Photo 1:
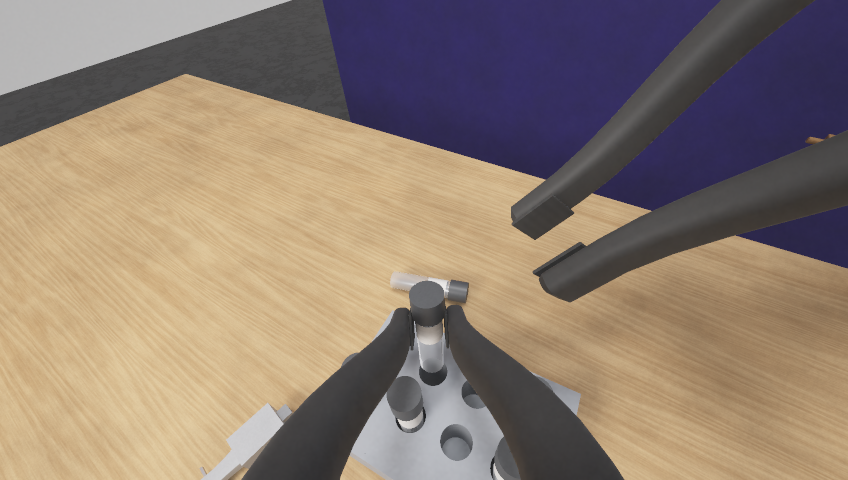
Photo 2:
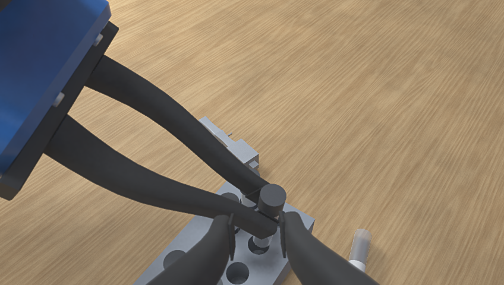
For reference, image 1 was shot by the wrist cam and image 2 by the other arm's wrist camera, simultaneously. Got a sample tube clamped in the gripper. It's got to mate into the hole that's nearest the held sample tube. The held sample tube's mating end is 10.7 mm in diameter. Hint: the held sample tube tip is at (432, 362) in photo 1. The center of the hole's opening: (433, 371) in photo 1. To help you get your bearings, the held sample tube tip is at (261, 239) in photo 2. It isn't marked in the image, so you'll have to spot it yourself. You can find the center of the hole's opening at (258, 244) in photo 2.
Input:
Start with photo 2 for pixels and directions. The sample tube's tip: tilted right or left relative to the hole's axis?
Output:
left

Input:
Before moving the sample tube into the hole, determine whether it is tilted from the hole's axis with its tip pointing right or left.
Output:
left

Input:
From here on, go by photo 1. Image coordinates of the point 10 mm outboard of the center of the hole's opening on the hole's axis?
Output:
(432, 362)

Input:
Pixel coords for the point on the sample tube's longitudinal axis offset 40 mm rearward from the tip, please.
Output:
(427, 307)

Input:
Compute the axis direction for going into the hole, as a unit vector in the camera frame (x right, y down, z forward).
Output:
[0.06, 0.68, 0.73]

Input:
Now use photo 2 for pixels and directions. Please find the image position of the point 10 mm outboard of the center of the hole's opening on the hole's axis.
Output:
(258, 236)

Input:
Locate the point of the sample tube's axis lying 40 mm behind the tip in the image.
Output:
(271, 203)

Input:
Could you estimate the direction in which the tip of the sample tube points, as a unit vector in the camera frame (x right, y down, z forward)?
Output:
[-0.09, 0.65, 0.75]

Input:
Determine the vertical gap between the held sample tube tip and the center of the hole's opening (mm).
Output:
5.6 mm

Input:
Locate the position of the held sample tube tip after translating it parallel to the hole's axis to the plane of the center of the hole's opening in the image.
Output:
(261, 244)

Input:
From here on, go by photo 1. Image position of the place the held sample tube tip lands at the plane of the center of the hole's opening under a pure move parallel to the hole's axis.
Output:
(432, 367)
